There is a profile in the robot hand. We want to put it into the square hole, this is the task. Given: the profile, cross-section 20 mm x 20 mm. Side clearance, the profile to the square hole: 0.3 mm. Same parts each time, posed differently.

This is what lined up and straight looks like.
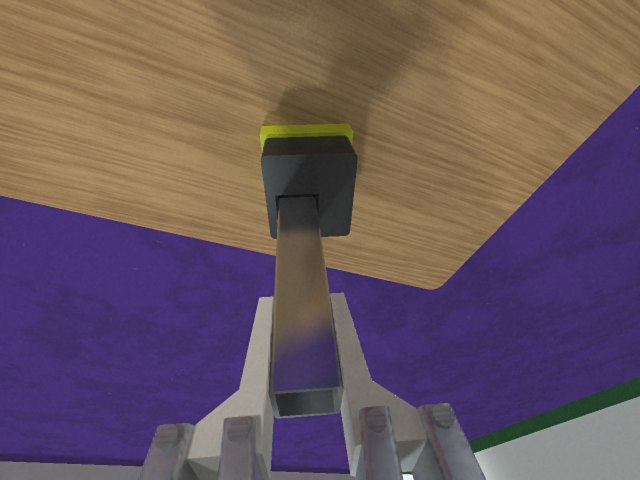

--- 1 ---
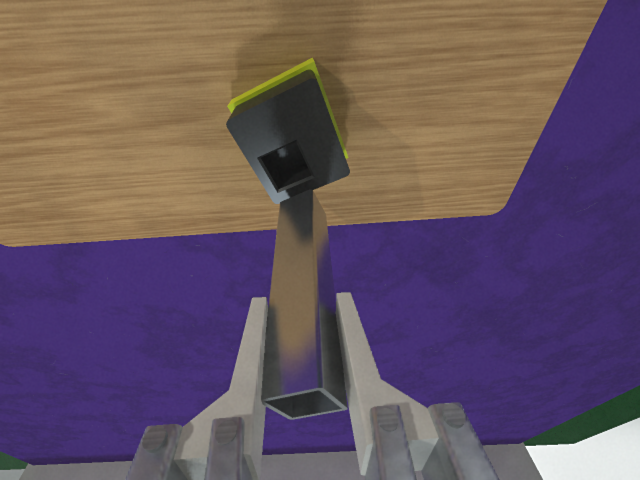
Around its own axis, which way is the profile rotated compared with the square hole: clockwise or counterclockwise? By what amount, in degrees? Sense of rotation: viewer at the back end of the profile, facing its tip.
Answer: counterclockwise, 2°
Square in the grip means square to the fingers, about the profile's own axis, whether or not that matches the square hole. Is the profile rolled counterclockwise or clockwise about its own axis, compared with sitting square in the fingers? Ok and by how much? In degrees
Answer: counterclockwise, 25°
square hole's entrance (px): (286, 167)

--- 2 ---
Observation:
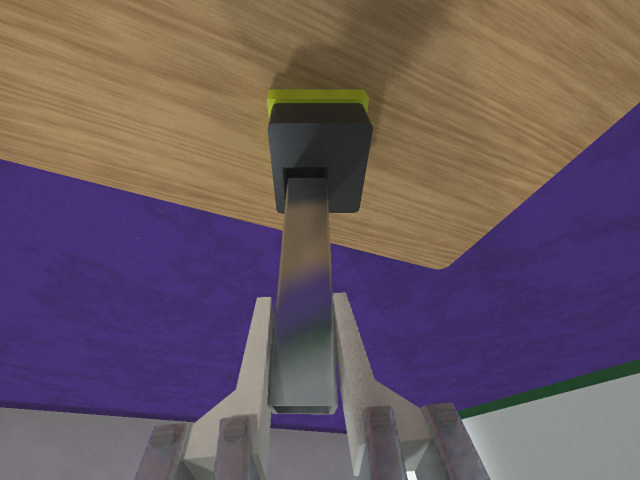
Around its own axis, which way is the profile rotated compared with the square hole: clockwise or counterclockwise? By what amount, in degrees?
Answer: counterclockwise, 1°
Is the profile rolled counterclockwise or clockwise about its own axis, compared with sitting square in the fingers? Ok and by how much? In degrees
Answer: 0°
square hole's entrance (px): (305, 186)

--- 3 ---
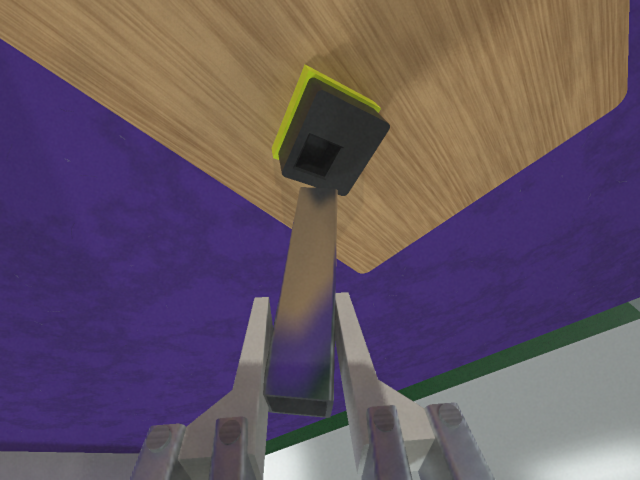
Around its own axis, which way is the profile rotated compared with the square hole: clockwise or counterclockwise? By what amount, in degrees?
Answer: counterclockwise, 26°
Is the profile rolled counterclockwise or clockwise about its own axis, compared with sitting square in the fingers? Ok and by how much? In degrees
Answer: 0°
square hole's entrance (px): (318, 158)

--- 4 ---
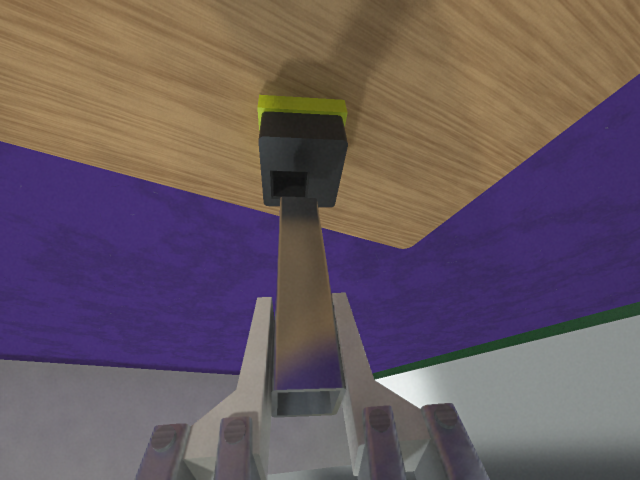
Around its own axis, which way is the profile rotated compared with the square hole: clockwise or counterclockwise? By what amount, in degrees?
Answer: clockwise, 1°
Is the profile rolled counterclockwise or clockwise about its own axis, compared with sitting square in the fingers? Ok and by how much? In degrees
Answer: clockwise, 6°
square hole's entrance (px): (289, 186)

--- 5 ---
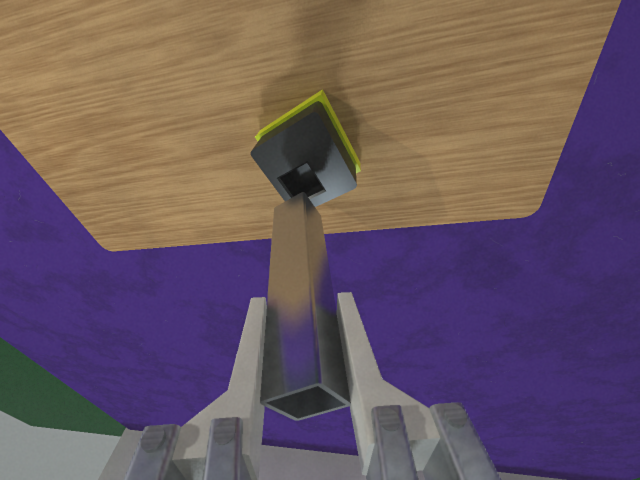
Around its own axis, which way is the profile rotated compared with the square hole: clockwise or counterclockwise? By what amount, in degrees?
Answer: clockwise, 1°
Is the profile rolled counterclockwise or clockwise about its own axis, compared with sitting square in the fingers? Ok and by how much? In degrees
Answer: counterclockwise, 30°
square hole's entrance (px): (301, 184)

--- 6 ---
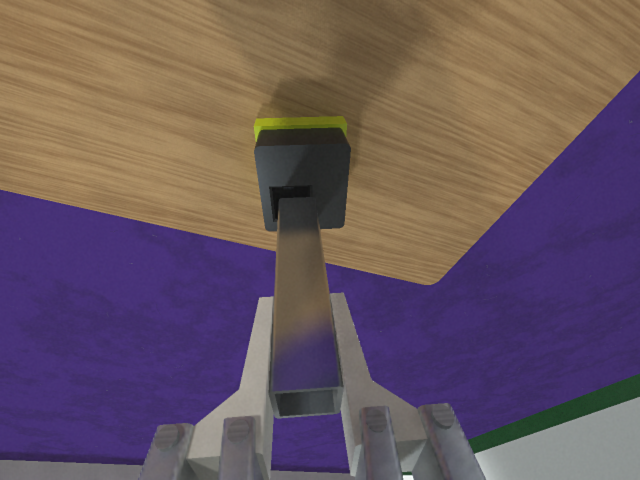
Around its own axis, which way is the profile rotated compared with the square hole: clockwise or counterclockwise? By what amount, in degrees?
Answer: 0°
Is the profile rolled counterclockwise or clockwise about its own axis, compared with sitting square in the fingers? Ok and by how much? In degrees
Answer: 0°
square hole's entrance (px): (292, 204)
